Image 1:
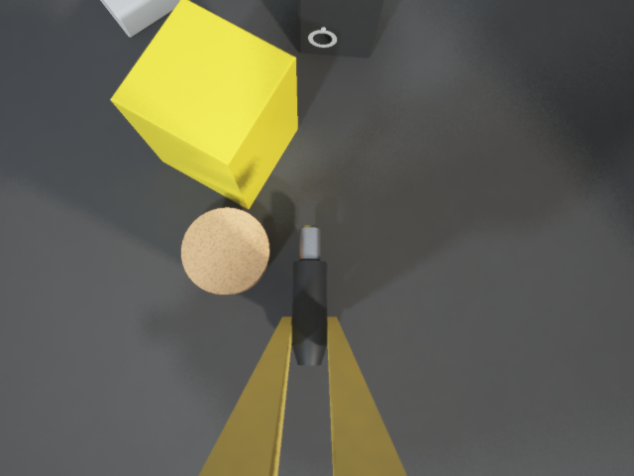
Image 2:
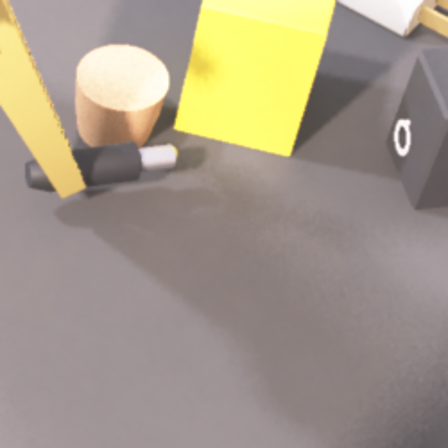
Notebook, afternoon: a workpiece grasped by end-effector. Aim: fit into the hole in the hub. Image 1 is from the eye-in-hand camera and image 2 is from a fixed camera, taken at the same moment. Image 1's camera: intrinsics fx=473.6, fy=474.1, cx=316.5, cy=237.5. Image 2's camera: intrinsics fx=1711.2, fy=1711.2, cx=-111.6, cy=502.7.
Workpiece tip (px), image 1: (309, 226)
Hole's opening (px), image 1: (322, 38)
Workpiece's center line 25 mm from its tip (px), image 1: (309, 292)
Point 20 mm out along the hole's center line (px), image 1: (319, 83)
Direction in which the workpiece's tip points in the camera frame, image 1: [0.00, -0.98, 0.20]
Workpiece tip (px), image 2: (174, 155)
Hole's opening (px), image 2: (402, 137)
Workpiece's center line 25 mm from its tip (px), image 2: (103, 165)
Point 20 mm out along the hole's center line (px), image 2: (345, 142)
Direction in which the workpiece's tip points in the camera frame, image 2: [0.98, -0.15, 0.14]
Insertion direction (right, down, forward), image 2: [0.99, -0.11, 0.09]
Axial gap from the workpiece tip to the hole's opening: 80 mm
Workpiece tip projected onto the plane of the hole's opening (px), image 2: (403, 135)
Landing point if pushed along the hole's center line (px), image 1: (323, 37)

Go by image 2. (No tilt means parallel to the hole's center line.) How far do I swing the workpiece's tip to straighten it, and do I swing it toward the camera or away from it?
3.2°, toward the camera

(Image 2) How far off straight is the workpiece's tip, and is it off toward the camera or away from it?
3.2°, away from the camera

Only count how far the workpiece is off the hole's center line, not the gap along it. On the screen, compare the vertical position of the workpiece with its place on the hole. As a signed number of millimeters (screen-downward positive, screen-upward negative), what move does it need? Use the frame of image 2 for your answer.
+1 mm

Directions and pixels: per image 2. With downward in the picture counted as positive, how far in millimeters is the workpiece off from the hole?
-1 mm

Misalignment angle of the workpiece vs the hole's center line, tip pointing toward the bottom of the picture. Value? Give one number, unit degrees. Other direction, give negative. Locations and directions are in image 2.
-2.2

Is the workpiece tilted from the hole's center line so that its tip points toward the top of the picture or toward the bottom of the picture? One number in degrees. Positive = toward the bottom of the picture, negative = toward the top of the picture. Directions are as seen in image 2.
-2.2

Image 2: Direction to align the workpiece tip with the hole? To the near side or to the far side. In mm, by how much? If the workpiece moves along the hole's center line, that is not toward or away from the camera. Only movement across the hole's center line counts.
1 mm to the far side

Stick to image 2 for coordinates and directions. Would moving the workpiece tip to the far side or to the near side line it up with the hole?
Far side

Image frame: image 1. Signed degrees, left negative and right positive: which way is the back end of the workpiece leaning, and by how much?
+3.7°

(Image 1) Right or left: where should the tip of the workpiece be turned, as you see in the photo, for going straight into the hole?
right
